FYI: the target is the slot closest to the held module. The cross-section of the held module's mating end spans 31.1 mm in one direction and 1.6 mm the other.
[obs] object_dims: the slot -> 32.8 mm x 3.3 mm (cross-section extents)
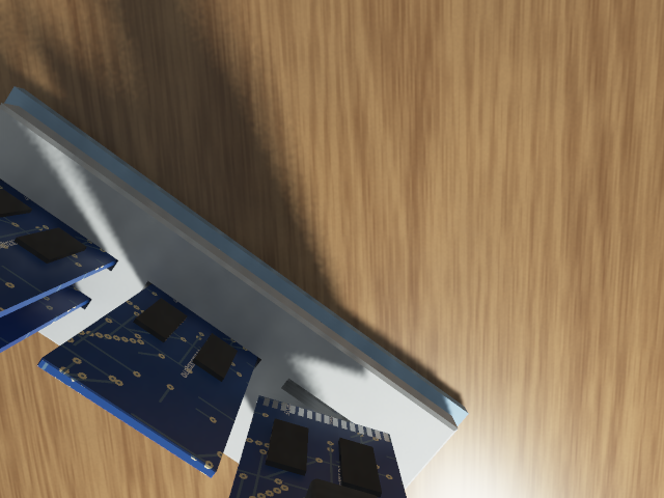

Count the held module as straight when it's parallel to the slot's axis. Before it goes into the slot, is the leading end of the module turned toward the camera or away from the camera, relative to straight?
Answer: away

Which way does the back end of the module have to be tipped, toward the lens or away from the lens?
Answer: Away from the lens

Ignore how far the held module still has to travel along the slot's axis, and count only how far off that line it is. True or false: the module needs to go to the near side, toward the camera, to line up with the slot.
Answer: False

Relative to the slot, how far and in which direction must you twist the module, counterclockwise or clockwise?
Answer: Twist it 18.9° clockwise.

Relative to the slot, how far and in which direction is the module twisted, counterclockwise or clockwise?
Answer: It's twisted 18.9° counterclockwise.

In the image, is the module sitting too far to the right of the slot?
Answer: No

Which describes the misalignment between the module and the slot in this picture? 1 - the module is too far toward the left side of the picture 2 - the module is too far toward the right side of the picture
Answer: 1
